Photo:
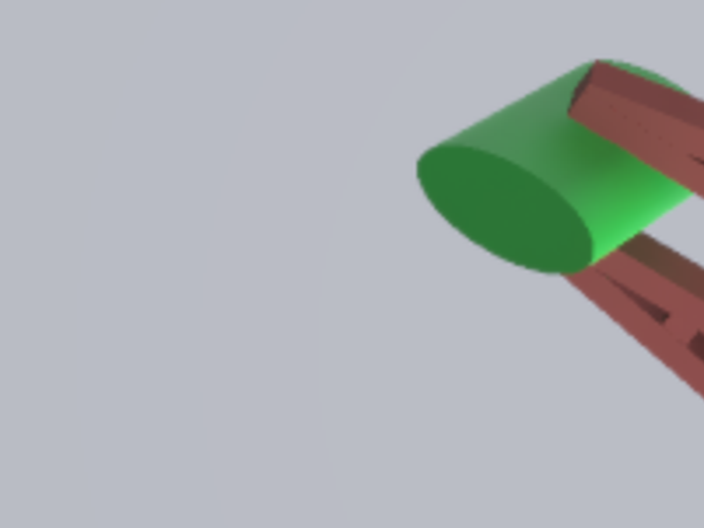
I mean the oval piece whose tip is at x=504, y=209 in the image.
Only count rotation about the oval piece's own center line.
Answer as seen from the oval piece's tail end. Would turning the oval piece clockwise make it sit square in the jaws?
No
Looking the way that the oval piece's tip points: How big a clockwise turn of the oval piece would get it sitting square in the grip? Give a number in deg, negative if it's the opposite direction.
-13
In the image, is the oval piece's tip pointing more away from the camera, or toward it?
Toward
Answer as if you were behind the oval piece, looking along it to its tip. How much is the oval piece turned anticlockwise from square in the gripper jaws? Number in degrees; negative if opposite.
-13
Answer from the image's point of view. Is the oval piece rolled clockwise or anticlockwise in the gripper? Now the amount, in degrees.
13° anticlockwise
